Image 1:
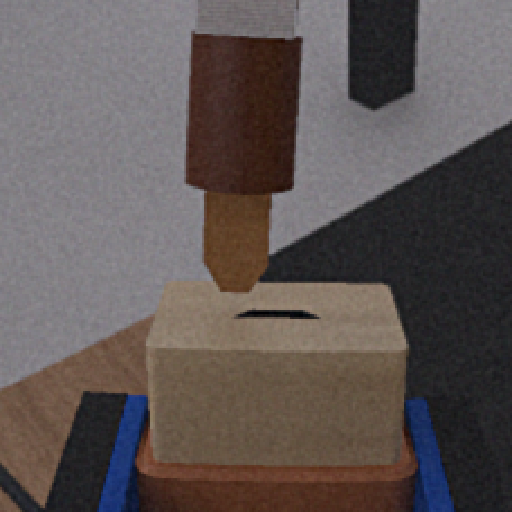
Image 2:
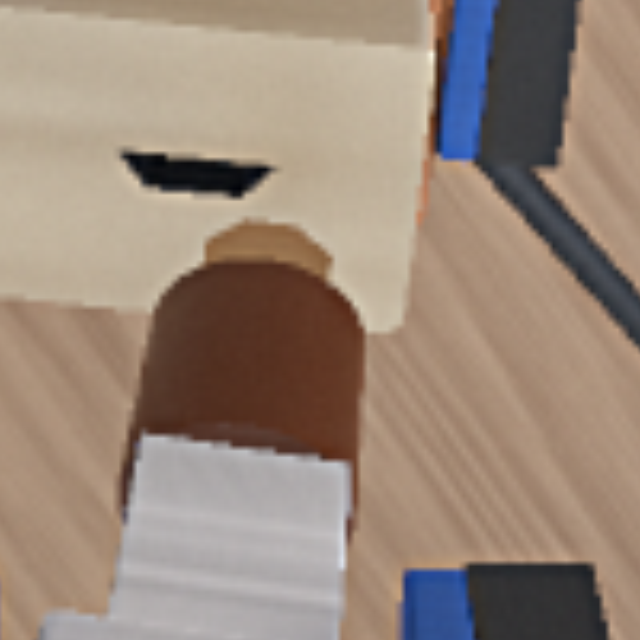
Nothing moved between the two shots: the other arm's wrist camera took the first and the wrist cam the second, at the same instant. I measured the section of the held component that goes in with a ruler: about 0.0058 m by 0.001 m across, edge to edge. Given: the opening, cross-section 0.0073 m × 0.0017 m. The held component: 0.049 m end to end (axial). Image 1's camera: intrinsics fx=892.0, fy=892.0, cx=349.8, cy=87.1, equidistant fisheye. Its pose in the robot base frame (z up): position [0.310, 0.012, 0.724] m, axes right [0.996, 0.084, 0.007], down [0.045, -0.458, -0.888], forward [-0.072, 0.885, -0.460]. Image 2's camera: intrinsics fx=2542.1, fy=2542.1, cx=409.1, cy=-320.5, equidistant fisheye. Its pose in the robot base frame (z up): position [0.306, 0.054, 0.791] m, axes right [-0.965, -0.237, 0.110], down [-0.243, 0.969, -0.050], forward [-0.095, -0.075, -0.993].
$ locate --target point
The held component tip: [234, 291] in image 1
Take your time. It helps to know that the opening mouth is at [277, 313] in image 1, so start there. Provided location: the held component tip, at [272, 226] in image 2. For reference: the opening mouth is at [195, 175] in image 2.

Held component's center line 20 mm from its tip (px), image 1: [245, 68]
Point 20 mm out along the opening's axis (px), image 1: [280, 89]
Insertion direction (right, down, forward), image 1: [-0.03, 0.99, 0.15]
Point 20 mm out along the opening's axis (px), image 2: [171, 396]
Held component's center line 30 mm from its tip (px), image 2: [222, 616]
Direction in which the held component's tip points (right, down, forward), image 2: [0.01, -0.29, 0.96]
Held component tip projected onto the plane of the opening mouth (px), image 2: [272, 213]
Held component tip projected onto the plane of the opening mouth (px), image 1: [234, 306]
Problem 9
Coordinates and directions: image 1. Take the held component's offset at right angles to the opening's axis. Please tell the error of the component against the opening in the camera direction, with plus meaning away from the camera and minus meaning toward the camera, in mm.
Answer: +2 mm
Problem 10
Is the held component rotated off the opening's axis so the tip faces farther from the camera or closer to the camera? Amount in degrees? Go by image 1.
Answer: Closer, 2°
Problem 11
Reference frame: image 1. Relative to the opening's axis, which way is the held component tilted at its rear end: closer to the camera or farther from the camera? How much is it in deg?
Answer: Farther, 2°
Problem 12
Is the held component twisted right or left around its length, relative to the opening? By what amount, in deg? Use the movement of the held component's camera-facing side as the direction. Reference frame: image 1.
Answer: Left, 3°
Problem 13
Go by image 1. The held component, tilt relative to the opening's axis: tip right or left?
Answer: Left
